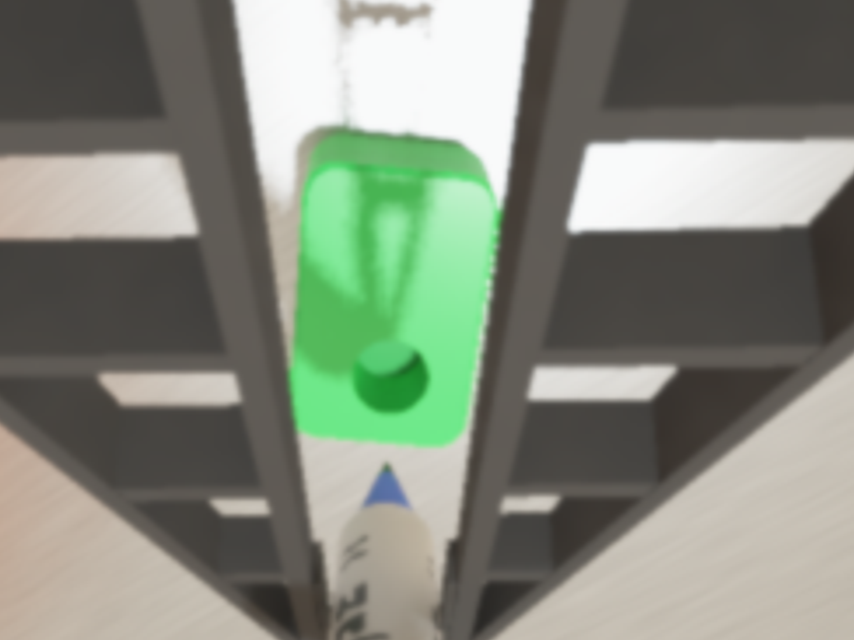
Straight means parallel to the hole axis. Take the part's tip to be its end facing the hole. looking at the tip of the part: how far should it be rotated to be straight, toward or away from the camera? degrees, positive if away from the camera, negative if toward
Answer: -4°
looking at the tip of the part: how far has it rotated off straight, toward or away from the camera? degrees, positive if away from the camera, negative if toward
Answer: +4°
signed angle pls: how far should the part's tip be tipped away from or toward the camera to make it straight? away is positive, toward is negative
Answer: -4°
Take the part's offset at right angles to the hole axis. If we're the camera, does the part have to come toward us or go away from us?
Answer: away from us
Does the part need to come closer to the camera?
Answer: No.
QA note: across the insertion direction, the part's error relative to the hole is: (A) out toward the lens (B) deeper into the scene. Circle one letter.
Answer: A
